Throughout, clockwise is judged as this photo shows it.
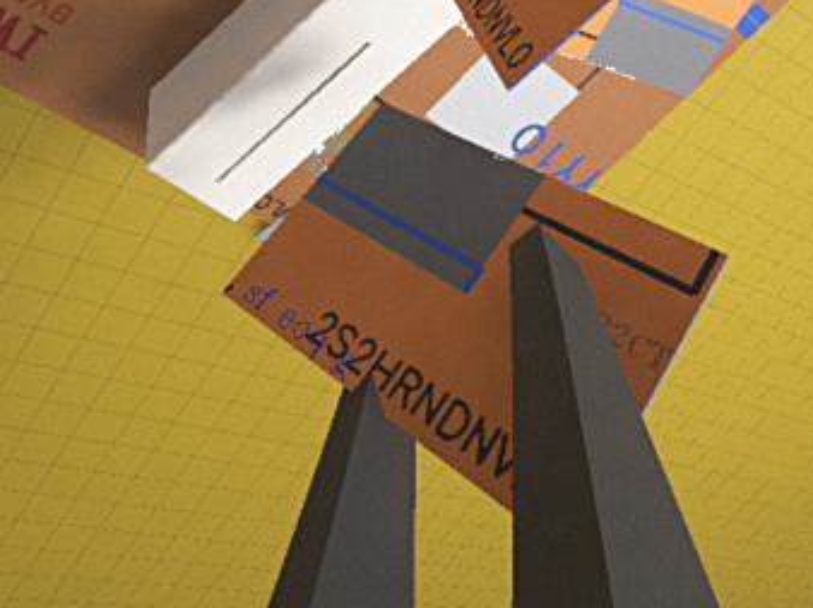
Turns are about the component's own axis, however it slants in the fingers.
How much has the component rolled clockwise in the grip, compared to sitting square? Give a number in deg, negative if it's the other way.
21
